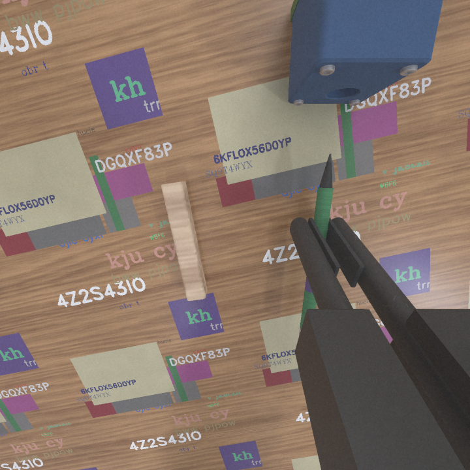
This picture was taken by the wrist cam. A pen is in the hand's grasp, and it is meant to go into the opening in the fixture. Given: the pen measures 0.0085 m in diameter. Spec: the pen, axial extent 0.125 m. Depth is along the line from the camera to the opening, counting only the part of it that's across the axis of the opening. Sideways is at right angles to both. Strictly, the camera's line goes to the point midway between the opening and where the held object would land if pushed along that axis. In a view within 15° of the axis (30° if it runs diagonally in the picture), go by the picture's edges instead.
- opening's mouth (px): [342, 94]
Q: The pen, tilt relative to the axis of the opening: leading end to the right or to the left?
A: right
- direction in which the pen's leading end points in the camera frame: [0.03, -0.96, -0.26]
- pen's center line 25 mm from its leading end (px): [324, 199]
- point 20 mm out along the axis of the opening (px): [337, 135]
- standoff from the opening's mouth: 29.3 mm
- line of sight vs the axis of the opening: 74 degrees
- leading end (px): [330, 153]
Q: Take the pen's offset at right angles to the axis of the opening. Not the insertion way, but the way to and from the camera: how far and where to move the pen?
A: 3.2 mm farther from the camera
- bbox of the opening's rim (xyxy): [326, 88, 359, 99]
